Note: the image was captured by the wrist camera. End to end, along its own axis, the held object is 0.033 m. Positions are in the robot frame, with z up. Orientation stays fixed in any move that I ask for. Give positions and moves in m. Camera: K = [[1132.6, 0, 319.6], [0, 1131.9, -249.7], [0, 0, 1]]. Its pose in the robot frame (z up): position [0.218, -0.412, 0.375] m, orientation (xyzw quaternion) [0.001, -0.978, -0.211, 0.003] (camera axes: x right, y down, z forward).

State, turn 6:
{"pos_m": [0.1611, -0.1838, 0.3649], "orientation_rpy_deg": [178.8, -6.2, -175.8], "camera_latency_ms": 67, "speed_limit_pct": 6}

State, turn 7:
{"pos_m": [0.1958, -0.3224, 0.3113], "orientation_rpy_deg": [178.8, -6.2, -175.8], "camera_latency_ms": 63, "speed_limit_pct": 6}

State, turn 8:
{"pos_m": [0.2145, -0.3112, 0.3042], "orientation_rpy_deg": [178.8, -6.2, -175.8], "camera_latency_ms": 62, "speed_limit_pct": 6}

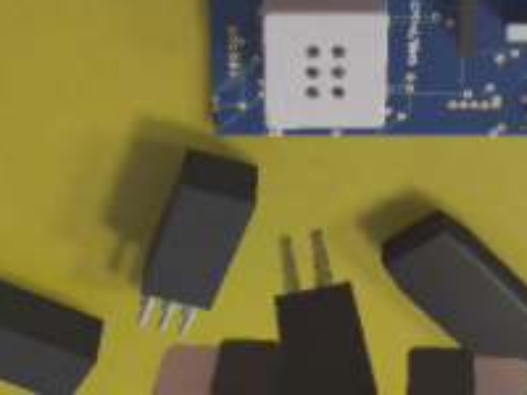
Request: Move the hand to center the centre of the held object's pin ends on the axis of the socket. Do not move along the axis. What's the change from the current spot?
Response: [-0.0028, 0.0008, 0.0000]

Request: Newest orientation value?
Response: [178.8, -6.2, -175.8]

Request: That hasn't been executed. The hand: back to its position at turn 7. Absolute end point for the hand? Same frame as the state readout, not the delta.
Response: [0.1958, -0.3224, 0.3113]
